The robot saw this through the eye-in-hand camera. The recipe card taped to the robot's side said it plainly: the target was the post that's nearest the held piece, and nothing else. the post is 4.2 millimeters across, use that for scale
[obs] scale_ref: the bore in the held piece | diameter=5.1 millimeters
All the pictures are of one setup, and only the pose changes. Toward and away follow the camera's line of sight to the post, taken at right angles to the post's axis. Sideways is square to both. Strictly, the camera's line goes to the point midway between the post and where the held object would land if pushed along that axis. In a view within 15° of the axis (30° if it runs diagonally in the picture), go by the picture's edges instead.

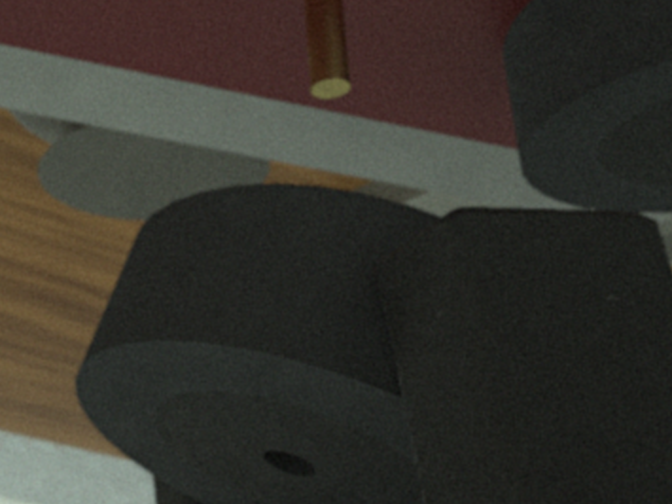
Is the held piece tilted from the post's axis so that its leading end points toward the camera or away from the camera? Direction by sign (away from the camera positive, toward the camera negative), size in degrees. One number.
11
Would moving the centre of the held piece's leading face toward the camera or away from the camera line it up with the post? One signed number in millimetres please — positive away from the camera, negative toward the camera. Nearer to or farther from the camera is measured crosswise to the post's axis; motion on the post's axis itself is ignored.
1.6
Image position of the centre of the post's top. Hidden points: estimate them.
(330, 88)
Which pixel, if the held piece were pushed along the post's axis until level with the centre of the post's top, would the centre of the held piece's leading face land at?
(321, 82)
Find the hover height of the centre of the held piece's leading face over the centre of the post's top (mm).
27.9

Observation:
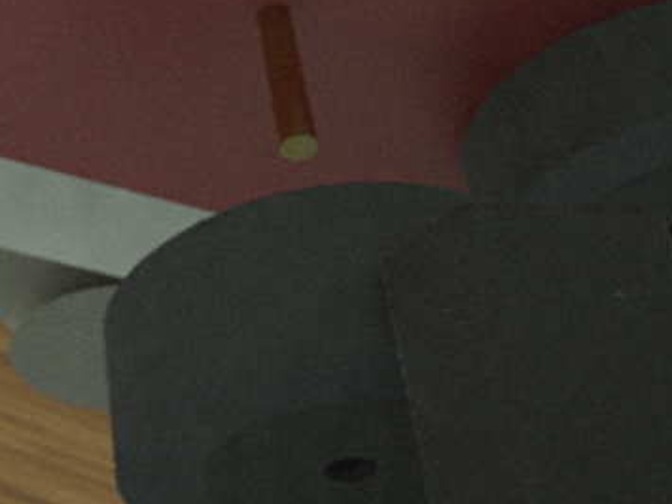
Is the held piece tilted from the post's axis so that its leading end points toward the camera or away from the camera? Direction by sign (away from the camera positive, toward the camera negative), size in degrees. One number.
-1
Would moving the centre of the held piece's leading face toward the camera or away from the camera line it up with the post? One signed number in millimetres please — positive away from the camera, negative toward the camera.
-2.7
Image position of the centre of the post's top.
(298, 147)
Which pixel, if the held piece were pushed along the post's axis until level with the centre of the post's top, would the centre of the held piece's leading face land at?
(288, 165)
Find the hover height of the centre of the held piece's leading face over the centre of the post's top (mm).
21.8

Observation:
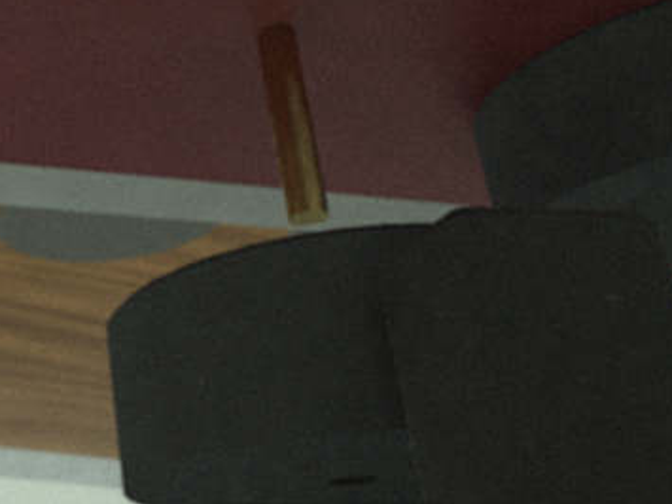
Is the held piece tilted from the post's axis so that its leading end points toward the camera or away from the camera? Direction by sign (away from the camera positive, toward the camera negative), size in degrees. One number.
0
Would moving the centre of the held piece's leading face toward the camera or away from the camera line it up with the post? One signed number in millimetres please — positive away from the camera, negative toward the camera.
-0.1
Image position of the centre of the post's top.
(308, 218)
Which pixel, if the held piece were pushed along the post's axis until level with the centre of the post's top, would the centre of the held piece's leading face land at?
(306, 219)
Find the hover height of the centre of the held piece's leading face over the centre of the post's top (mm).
10.1

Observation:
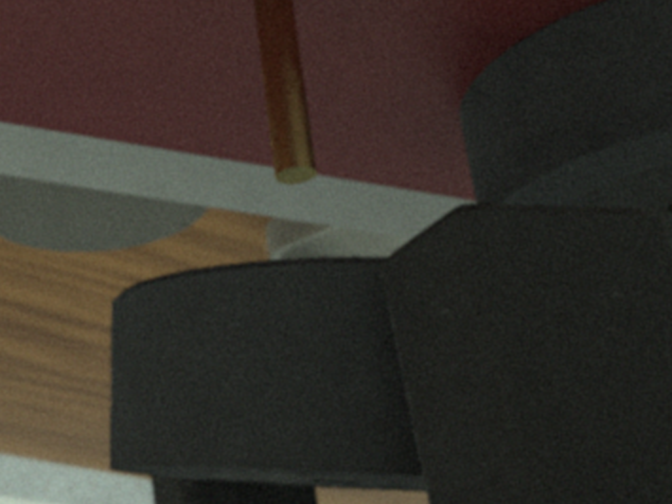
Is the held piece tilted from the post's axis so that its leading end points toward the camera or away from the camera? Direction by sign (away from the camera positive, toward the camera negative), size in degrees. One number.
-9
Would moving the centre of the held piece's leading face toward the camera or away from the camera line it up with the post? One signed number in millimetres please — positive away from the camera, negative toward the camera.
-1.1
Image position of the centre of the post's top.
(295, 175)
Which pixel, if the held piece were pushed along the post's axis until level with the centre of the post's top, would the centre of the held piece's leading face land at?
(315, 177)
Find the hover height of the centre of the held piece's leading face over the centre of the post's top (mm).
14.4

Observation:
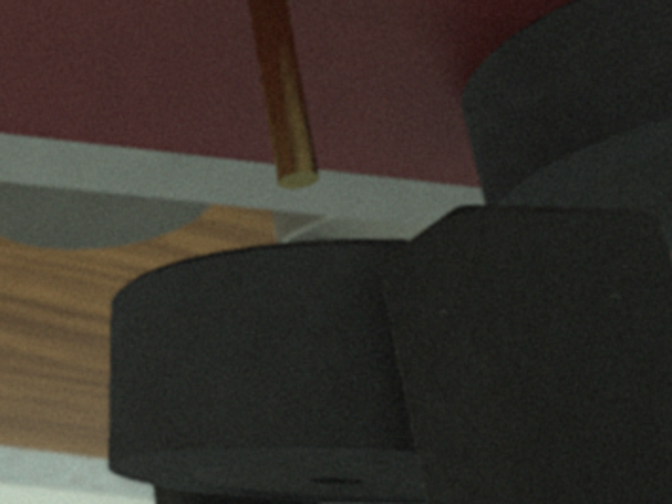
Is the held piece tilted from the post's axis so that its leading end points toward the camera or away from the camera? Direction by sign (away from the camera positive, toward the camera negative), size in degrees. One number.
-3
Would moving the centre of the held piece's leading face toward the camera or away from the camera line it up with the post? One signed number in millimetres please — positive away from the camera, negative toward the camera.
-1.8
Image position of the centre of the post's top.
(298, 180)
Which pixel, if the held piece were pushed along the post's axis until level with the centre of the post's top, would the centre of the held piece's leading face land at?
(309, 185)
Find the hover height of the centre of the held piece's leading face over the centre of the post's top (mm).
13.7

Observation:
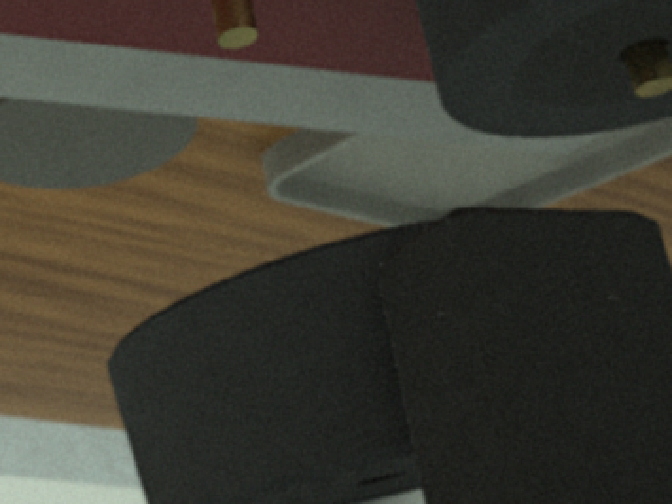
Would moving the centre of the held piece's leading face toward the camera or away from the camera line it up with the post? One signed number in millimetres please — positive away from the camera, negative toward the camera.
-7.6
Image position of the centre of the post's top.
(237, 38)
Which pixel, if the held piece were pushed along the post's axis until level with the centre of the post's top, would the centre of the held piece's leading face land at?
(270, 65)
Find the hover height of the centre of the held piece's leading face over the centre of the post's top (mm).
29.7

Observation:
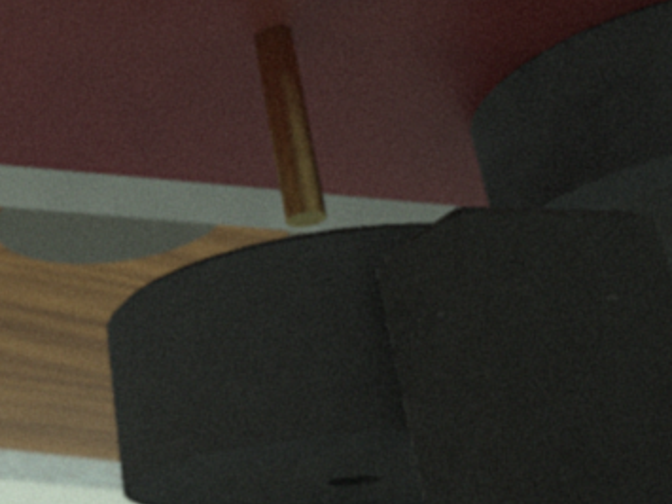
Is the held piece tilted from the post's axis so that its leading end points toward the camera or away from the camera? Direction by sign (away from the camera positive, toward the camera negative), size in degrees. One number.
0
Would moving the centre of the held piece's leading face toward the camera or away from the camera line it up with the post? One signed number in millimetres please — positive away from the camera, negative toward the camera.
0.0
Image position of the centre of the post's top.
(306, 219)
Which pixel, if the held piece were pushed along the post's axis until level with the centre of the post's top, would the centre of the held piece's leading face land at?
(306, 219)
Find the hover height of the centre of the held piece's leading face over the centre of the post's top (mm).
10.0

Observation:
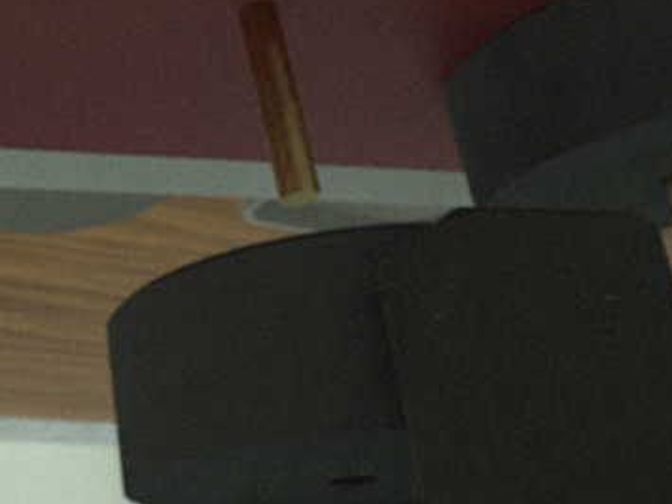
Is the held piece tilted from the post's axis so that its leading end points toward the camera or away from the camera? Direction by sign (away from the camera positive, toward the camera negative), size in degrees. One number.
3
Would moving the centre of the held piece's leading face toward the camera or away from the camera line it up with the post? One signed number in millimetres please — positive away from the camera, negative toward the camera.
-1.6
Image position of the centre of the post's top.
(300, 198)
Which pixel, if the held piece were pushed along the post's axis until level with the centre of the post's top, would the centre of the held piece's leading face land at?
(298, 204)
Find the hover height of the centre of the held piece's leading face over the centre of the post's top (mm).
11.7
